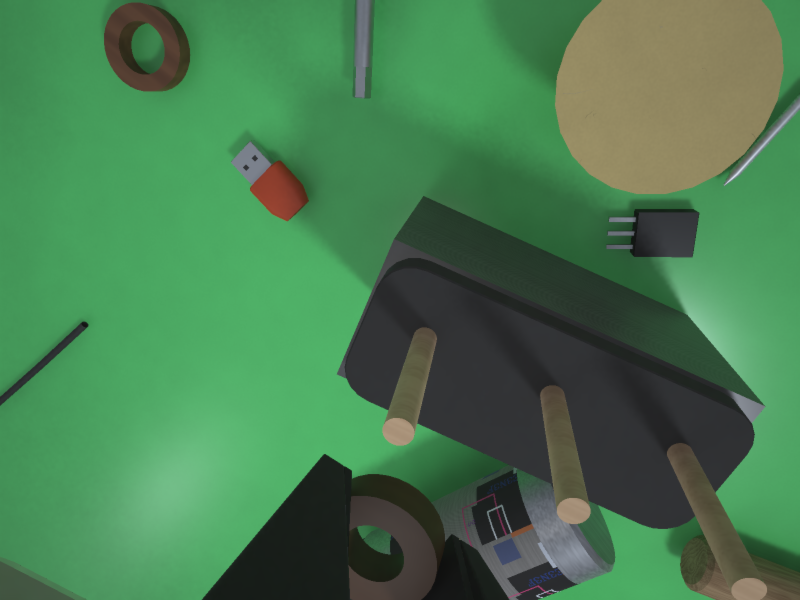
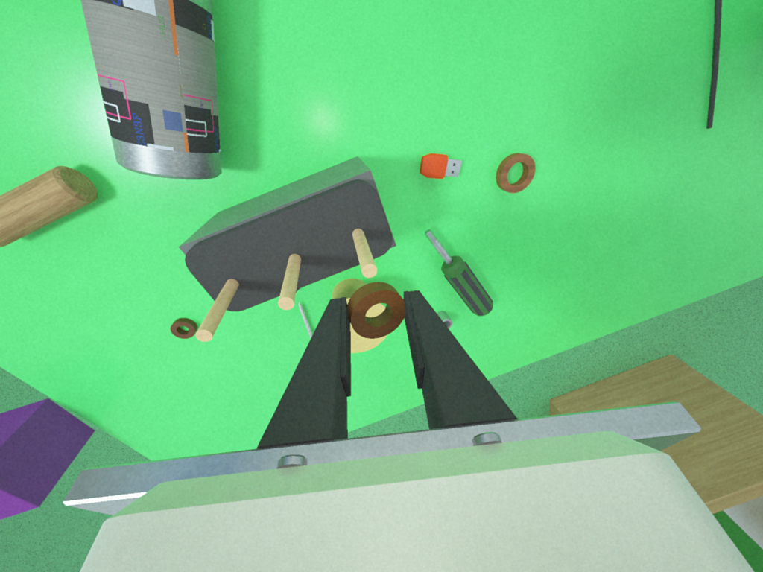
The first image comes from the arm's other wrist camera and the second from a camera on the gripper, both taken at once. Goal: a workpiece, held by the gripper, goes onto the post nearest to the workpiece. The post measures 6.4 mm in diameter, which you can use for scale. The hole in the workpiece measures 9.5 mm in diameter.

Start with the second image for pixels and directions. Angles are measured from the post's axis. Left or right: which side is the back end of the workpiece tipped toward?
Right
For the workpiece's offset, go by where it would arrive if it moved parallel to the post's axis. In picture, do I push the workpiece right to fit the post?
Yes
